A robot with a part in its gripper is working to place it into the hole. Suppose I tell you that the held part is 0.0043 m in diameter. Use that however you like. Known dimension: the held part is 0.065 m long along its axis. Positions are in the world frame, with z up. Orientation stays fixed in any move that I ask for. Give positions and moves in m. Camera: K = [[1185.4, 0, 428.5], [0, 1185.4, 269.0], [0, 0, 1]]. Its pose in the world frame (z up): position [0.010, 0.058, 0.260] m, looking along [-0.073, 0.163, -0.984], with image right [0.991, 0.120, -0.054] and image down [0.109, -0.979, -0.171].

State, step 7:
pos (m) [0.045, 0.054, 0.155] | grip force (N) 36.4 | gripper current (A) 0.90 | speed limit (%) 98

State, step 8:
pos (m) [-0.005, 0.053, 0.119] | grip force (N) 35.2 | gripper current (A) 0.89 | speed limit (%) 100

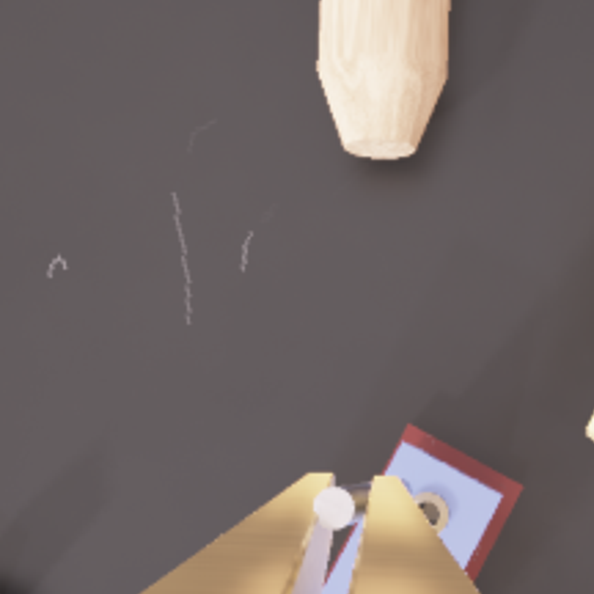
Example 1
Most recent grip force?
35.2 N
